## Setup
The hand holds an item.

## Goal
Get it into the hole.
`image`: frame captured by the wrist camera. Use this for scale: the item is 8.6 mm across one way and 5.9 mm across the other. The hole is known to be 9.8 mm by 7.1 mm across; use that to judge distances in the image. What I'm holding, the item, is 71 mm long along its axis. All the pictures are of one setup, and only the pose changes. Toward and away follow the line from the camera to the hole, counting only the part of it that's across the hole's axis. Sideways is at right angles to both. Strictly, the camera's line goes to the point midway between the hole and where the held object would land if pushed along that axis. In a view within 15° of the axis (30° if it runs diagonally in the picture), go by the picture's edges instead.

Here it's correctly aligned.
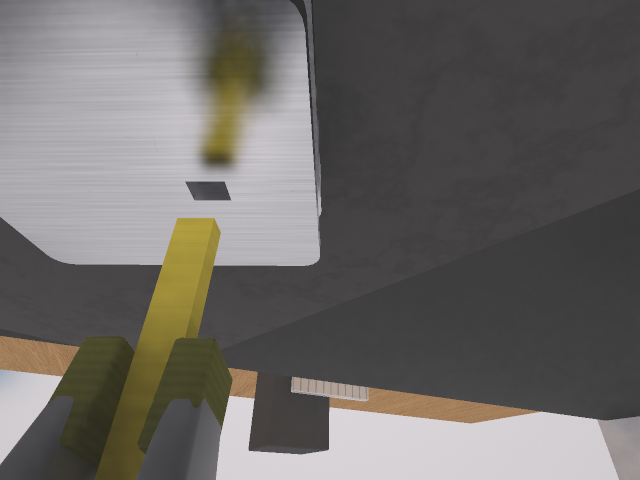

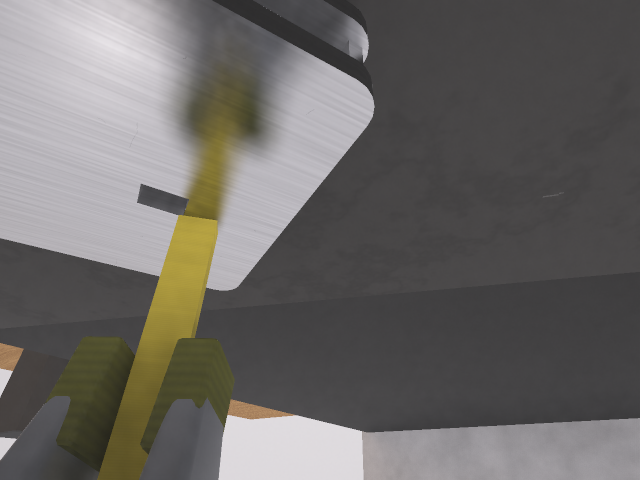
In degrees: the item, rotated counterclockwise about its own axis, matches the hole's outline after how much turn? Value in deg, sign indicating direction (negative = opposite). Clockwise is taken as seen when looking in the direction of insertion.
-16

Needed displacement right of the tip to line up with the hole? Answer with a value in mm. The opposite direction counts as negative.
-8.8

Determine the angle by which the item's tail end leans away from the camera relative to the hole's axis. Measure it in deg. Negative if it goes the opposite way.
0

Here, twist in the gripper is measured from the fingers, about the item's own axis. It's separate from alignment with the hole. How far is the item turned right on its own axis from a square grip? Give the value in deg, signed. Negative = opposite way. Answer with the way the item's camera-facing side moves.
15
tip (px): [199, 225]
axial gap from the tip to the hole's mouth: 0.2 mm
